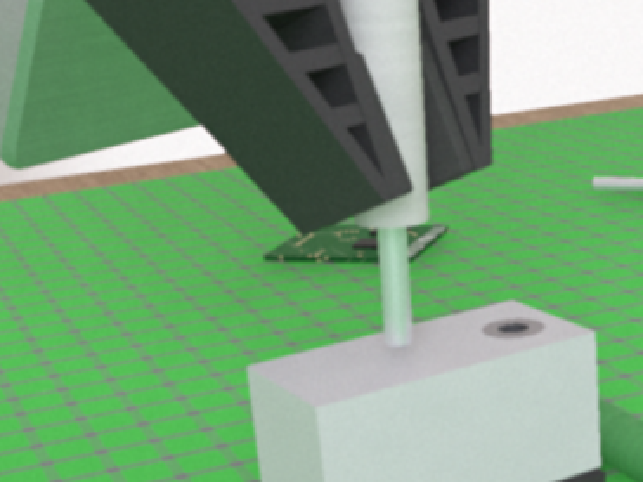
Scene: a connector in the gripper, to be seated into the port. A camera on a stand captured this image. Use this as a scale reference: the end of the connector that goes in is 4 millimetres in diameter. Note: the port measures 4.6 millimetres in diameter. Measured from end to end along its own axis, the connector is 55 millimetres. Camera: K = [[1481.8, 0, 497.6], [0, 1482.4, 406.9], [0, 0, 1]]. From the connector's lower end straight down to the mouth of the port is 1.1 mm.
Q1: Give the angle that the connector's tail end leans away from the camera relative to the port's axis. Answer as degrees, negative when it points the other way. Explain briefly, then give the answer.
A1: If it were straight, the connector would be seen about 72° from end-on
It's seen about 74° from end-on
Its tail end leans 74 - 72 = 2° further from the camera, so its lower end points nearer to the camera
So: 2
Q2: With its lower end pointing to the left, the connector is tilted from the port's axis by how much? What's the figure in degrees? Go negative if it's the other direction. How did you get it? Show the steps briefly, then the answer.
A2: Lower end at x=399, y=345
30 mm back along its center line: x=386, y=132
If it were straight, that would be at x=380, y=133
The difference has a component of 5.3 px to the right
At about 7.45 px/mm, that's 5.3 / 7.45 = 0.7 mm
Its tail end leans asin(0.7 / 30) = 1° that way, so its lower end points to the left
So: 1
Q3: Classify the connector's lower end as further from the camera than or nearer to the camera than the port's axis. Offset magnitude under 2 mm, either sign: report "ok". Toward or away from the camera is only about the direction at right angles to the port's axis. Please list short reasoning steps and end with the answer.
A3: Lower end at x=399, y=345, port at x=513, y=328
Gap along the axis ≈ 1.1 mm
Pushed straight in, it lands at x=399, y=353
Its miss has a component of 16.5 px nearer to the camera
Scale that way ≈ 2.18 px/mm
Offset = 16.5 / 2.18 = 7.6 mm
So: Nearer
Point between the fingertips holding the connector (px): x=399, y=199
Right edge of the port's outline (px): x=529, y=327
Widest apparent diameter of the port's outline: 31 px
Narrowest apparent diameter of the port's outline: 10 px
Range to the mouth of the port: 21.8 cm
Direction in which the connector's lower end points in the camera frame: [0.04, 0.94, 0.33]
